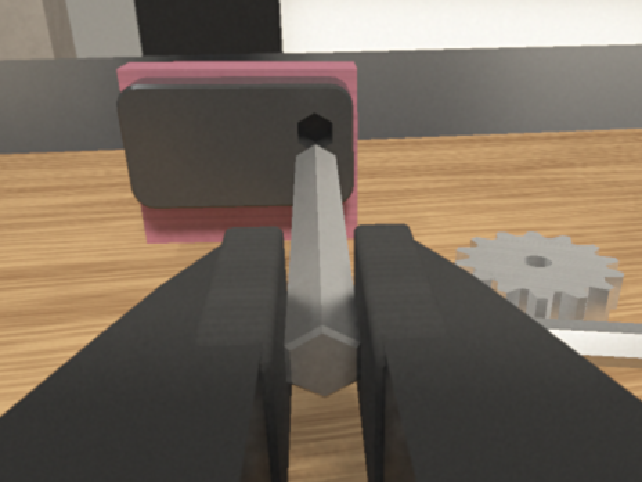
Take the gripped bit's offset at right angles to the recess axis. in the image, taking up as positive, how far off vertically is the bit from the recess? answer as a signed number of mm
+0.8 mm
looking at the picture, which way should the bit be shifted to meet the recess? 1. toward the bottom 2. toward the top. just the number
1
